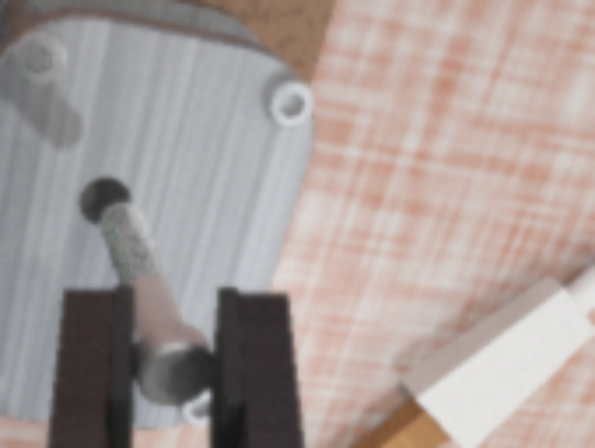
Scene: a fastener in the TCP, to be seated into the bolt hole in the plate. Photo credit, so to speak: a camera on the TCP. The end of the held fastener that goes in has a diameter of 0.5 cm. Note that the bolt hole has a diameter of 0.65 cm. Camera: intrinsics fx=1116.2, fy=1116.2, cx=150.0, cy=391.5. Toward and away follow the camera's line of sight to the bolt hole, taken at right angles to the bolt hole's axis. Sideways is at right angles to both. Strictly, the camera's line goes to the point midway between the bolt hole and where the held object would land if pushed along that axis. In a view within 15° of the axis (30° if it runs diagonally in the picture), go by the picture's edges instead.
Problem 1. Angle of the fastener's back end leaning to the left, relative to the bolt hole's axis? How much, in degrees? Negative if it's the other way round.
3
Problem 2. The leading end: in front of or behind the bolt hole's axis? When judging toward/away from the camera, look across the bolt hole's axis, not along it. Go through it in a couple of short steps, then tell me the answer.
Leading end at (121, 220), bolt hole at (105, 201)
Gap along the axis ≈ 11.5 mm
Pushed straight in, it lands at (103, 183)
Its miss has a component of 17.7 px toward the viewer
Scale that way ≈ 7.52 px/mm
Offset = 17.7 / 7.52 = 2.4 mm
=> In front
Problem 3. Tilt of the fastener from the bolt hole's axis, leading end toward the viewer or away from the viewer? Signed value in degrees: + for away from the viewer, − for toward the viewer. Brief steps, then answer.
If it were straight, the fastener would be seen about 26° from end-on
It's seen about 32° from end-on
Its back end leans 32 - 26 = 6° away from the viewer, so its leading end points toward the viewer
=> -6
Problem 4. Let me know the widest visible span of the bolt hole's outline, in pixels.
53 px
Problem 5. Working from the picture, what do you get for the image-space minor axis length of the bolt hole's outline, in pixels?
48 px
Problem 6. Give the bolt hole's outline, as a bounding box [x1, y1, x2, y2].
[79, 176, 130, 226]
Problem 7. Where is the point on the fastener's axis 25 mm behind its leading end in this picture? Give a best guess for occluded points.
(168, 350)
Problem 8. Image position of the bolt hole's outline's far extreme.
(115, 223)
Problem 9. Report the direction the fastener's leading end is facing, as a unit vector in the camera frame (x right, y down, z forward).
[-0.20, -0.62, 0.76]
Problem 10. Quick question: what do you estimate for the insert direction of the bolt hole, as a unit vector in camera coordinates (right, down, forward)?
[-0.21, -0.53, 0.82]
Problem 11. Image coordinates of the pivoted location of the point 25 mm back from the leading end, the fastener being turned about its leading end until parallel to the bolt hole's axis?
(170, 325)
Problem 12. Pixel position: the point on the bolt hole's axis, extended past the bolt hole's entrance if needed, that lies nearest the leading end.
(122, 240)
